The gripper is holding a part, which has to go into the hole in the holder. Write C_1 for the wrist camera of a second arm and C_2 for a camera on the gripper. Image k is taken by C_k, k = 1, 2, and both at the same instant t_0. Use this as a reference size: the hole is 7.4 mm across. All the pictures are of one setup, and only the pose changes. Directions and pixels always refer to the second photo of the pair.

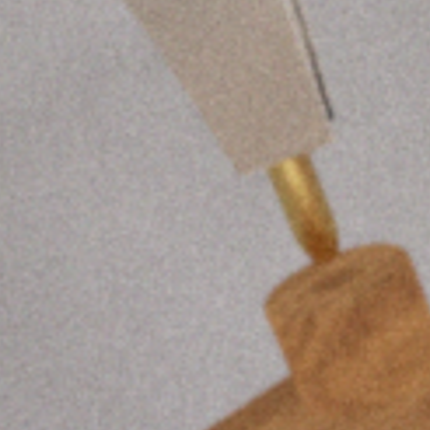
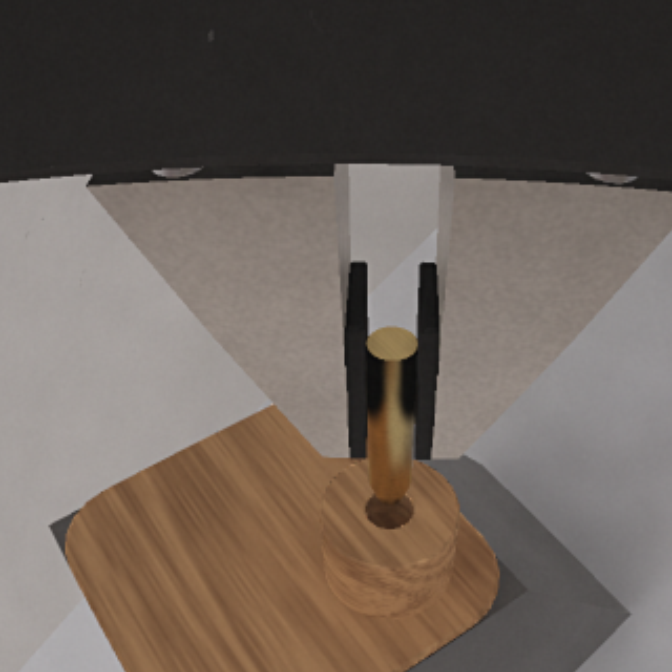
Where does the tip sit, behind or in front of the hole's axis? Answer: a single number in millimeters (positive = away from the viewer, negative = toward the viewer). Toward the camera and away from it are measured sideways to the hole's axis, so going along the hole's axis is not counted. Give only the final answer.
0
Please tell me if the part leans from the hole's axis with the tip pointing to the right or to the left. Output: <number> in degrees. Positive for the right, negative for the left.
0
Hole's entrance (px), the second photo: (389, 508)

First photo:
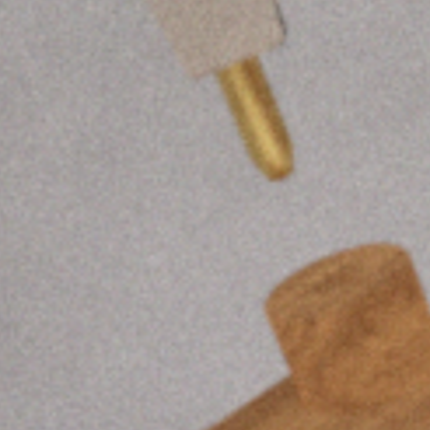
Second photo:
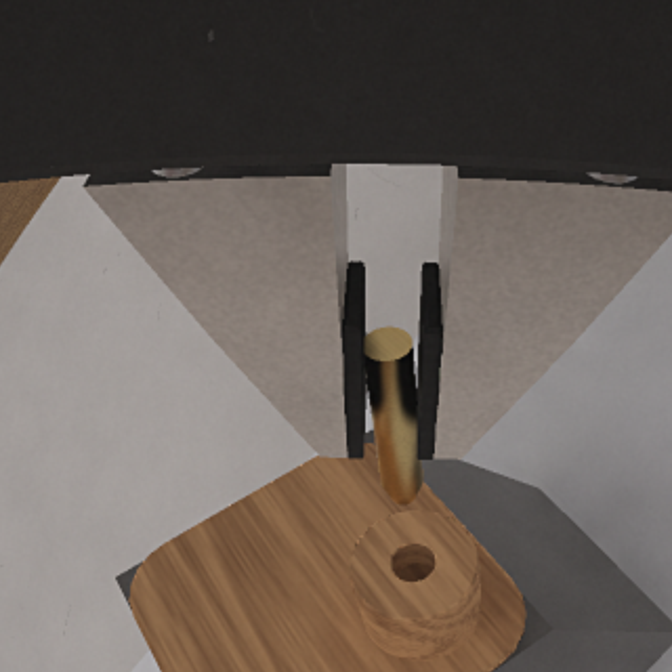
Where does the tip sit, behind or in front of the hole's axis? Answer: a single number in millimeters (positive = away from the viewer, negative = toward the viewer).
1
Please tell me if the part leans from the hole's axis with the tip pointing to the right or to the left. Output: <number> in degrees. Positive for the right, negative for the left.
-2
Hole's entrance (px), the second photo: (413, 561)

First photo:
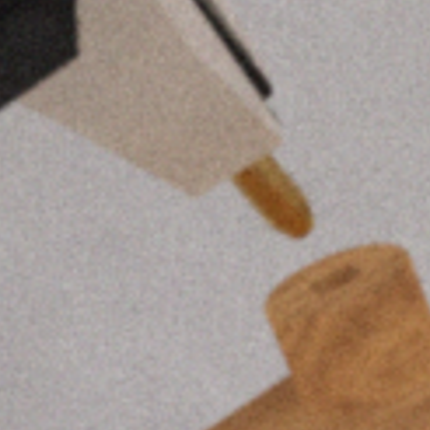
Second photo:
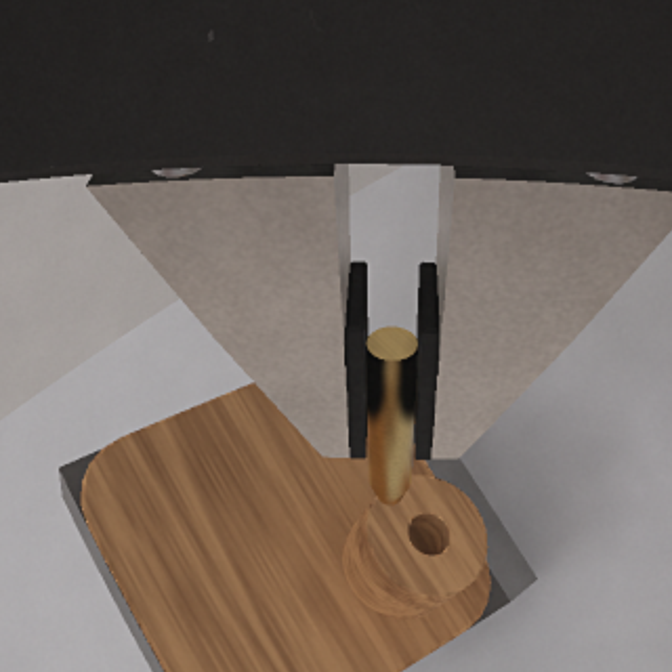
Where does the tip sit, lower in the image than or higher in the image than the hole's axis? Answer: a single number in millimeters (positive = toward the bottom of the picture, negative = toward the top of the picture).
-1
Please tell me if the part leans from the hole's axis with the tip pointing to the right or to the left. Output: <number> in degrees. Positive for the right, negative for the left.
17
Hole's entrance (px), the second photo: (429, 533)
